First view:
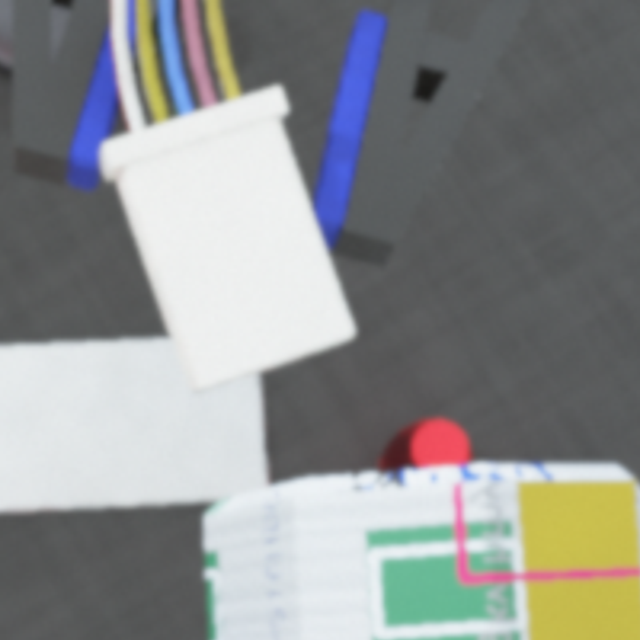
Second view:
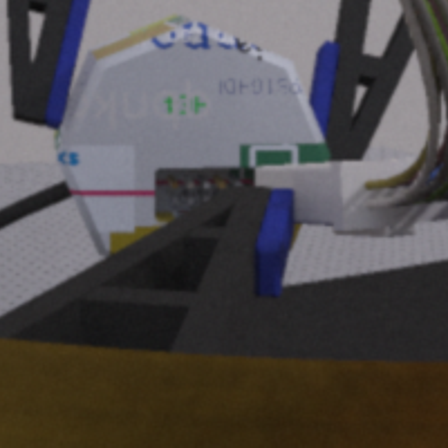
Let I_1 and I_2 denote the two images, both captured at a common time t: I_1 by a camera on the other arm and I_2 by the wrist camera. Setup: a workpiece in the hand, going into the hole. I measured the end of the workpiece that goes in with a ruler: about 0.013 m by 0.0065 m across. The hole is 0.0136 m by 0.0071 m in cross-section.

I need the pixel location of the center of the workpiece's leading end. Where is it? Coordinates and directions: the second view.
(303, 191)

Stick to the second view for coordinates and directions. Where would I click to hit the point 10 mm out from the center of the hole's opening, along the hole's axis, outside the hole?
(219, 209)

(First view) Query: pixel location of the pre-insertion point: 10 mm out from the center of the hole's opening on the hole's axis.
(392, 376)

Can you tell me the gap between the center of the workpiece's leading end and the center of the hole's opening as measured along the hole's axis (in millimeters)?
10.7 mm

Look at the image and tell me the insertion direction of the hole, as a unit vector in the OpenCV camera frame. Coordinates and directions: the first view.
[0.07, 0.95, -0.29]

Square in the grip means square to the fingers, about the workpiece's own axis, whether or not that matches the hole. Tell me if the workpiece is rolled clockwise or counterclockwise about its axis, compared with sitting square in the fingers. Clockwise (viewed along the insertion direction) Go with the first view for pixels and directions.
Counterclockwise

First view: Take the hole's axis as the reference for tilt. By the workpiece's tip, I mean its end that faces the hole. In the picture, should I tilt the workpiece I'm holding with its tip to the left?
Yes

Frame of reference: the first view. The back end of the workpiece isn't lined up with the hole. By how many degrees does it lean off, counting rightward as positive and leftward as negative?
-17°

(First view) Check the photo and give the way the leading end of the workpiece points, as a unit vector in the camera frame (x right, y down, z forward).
[0.34, 0.94, -0.08]

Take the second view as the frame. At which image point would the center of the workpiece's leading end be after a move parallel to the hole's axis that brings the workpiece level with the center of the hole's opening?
(285, 177)

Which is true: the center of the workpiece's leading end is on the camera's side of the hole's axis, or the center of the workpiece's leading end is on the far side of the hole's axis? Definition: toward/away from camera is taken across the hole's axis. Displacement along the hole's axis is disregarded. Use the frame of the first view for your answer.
Camera's side

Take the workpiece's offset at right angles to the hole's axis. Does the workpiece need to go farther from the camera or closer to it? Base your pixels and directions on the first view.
Farther from the camera, by 3.7 mm.

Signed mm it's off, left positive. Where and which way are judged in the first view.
9.4 mm

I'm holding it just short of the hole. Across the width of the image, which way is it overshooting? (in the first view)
To the left.

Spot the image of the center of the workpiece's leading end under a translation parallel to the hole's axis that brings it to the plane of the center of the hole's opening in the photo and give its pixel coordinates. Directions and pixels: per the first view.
(280, 501)

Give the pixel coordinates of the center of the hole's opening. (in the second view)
(208, 195)

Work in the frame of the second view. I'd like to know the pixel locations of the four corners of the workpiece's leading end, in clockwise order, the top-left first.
(253, 166), (347, 161), (350, 214), (256, 221)

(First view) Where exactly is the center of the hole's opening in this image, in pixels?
(400, 499)

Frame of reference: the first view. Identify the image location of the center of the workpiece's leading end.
(273, 366)

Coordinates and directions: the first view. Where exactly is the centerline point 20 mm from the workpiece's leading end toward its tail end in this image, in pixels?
(188, 126)

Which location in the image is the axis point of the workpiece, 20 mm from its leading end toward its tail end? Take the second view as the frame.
(398, 192)

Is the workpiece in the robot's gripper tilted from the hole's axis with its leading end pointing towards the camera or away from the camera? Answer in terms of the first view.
Away
